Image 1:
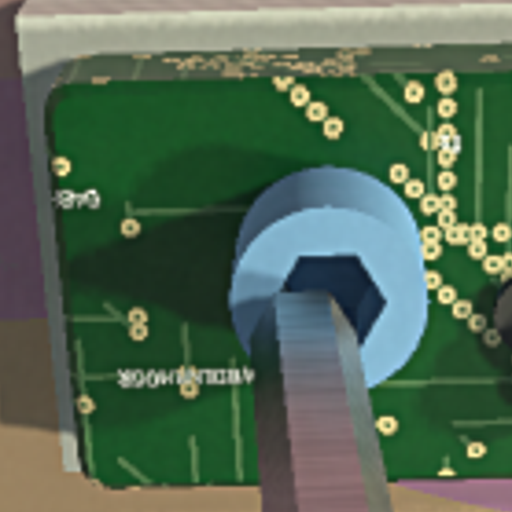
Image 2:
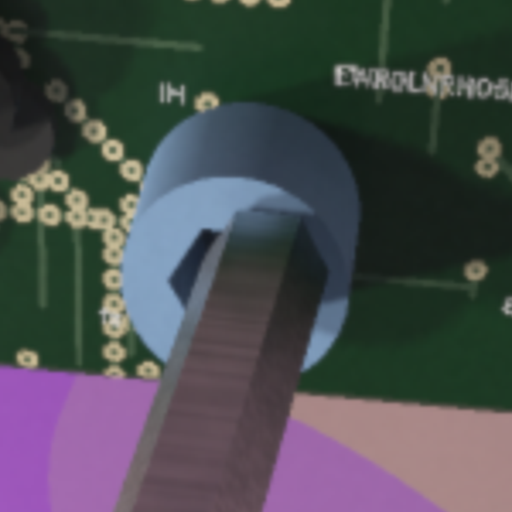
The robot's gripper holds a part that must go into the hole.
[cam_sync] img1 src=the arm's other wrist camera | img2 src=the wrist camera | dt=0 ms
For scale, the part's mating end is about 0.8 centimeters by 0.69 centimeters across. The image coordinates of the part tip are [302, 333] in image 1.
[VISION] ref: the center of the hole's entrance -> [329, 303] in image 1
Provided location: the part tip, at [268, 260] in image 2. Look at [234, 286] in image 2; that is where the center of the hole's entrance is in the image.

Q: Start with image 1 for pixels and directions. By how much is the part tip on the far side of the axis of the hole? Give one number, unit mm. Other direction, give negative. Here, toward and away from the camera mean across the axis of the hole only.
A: 2
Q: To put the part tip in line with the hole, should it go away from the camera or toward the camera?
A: Toward
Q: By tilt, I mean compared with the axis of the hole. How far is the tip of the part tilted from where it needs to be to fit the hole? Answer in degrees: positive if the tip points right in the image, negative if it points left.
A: -3°
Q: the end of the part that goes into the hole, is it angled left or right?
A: left
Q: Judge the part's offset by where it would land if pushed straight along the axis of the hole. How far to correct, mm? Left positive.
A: -2 mm
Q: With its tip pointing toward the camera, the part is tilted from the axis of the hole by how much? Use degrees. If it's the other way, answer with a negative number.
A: 0
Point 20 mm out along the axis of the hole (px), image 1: [330, 406]
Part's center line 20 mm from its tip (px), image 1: [317, 438]
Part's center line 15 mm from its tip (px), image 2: [229, 382]
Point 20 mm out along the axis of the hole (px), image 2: [198, 454]
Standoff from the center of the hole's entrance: 0 mm
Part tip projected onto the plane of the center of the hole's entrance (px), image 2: [268, 258]
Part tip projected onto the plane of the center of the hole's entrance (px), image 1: [302, 332]
